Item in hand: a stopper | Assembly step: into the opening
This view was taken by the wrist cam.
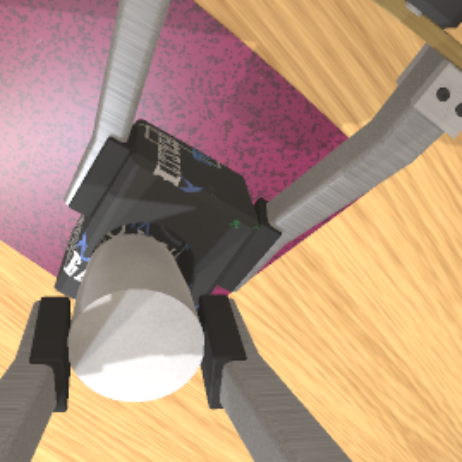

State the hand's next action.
Swing the stopper's tail end 4 deg to the left and 2 deg further from the camera, pivoting on its leading end. Shift the stopper 3.3 mm to the right and 1.2 mm nearer to the camera. Then guide it straight in.
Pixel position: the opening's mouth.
(142, 271)
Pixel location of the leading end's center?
(131, 275)
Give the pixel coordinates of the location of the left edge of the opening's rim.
(88, 266)
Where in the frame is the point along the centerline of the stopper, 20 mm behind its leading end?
(133, 308)
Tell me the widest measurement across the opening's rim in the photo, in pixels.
108
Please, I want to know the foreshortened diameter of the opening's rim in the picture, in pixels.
93
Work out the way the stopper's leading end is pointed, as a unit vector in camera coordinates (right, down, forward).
[-0.05, -0.45, 0.89]
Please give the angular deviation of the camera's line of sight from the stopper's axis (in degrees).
28
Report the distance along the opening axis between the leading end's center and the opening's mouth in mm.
1.3 mm
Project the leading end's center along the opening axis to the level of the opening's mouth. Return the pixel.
(132, 273)
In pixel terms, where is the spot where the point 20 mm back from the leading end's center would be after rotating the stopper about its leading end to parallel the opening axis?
(128, 310)
